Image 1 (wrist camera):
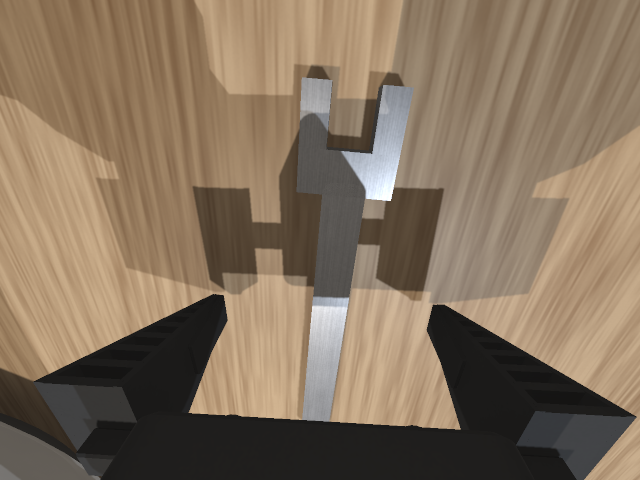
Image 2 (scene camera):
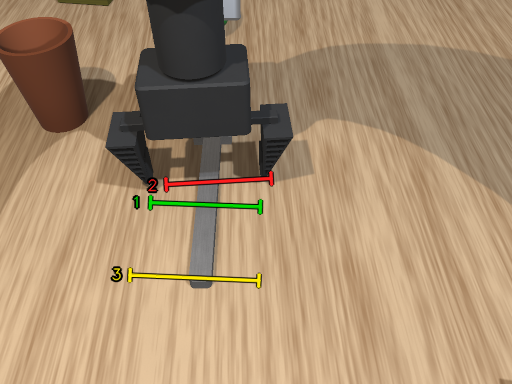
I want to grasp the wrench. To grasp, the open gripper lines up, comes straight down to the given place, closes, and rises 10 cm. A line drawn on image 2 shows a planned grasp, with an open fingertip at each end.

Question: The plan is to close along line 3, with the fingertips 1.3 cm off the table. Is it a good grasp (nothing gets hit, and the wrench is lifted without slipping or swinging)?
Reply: No

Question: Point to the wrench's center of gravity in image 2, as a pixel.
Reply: (209, 179)
